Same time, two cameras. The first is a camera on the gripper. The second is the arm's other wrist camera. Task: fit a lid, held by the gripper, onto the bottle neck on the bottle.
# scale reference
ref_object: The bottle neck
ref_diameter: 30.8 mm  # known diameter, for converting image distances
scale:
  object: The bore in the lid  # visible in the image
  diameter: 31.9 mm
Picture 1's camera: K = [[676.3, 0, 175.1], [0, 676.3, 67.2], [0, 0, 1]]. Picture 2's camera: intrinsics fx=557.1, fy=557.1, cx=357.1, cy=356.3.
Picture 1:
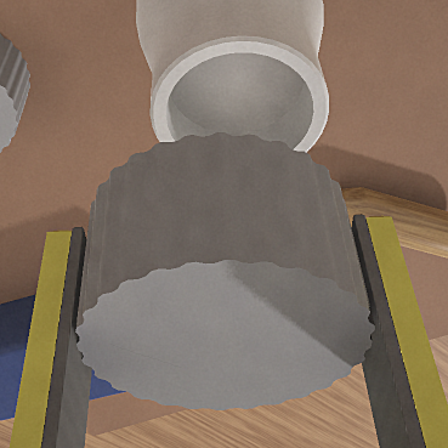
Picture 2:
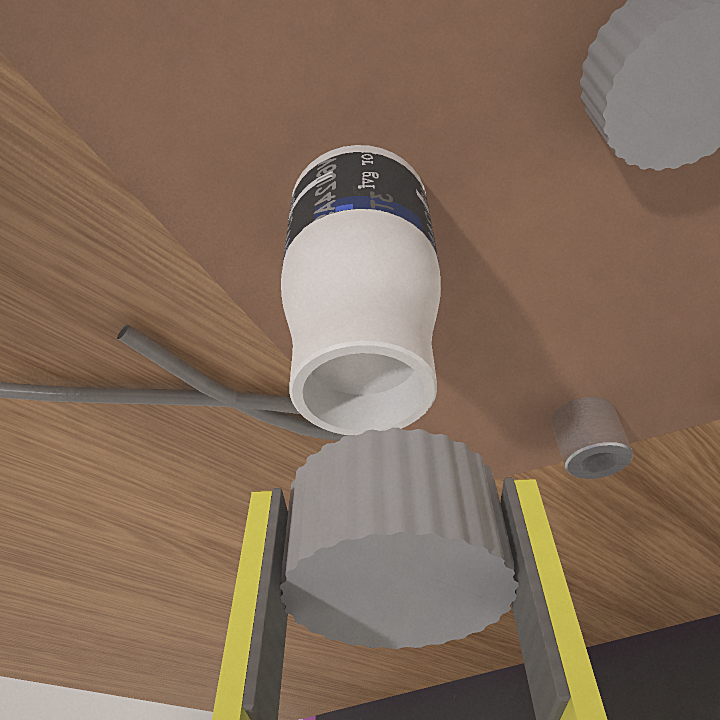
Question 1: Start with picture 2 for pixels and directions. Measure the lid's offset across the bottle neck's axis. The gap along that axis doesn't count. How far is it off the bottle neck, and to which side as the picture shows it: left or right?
4.8 mm to the right
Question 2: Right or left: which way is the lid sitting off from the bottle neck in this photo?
right
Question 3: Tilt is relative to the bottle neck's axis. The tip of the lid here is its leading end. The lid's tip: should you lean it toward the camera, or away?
toward
